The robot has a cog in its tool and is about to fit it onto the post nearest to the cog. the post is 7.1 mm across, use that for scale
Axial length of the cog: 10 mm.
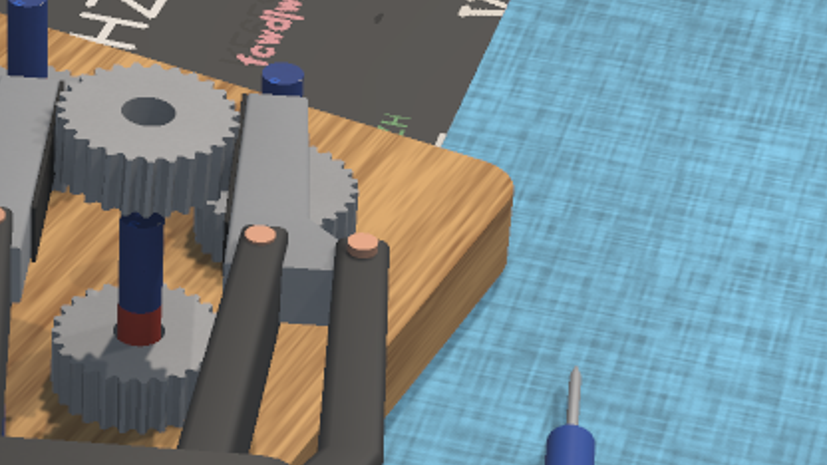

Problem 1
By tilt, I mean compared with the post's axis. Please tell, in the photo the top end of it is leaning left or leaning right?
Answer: right

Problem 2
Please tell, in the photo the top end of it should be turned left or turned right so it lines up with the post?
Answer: left

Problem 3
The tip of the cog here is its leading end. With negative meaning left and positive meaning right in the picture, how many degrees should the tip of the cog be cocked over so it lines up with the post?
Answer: 3°

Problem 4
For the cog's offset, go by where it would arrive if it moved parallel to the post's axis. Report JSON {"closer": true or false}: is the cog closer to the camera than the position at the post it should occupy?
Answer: {"closer": true}

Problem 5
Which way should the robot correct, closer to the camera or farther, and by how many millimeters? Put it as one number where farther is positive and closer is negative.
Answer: +3 mm

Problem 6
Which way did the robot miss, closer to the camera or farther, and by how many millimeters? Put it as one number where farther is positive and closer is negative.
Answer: -3 mm
